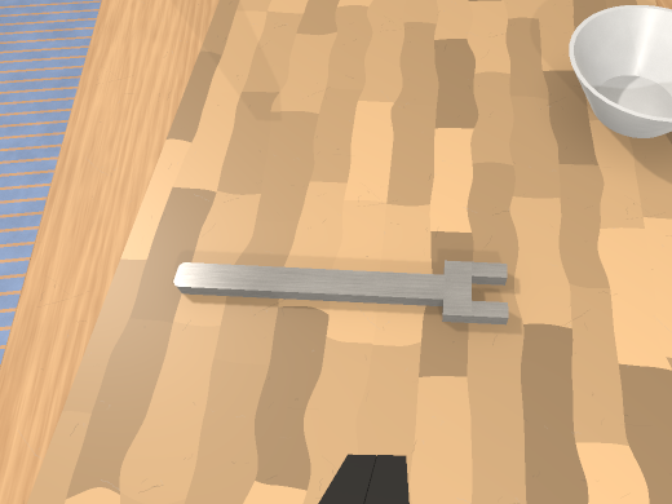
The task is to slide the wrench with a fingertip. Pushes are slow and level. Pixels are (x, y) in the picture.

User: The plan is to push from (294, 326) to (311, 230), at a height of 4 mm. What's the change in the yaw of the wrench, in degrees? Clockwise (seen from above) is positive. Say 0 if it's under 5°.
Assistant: 30

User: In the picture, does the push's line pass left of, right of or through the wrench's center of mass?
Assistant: Left of it

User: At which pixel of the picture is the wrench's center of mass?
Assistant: (357, 286)

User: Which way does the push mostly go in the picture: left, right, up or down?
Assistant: up
